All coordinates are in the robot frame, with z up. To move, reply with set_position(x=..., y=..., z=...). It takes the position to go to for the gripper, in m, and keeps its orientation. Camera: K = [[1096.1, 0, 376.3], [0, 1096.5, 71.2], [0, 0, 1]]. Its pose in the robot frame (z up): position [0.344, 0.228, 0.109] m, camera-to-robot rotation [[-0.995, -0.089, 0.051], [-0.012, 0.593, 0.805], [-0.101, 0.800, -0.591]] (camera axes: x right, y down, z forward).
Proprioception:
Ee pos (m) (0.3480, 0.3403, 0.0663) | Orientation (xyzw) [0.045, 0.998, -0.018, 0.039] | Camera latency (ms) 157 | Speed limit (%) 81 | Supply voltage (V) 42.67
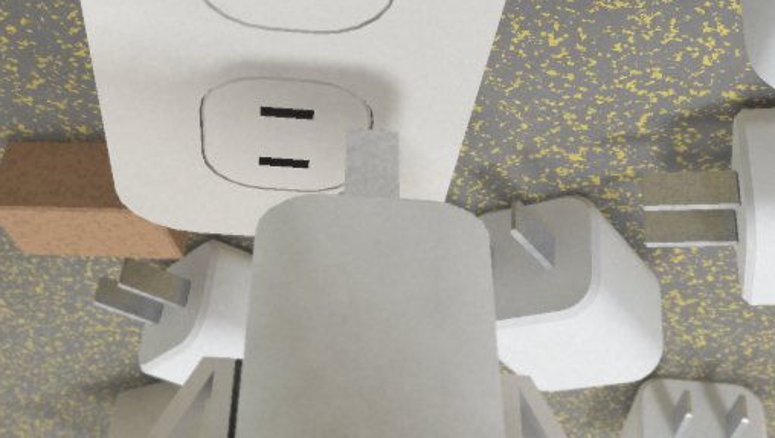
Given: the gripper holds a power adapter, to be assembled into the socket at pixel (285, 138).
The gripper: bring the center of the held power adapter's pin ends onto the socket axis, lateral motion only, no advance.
set_position(x=0.3594, y=0.3491, z=0.0671)
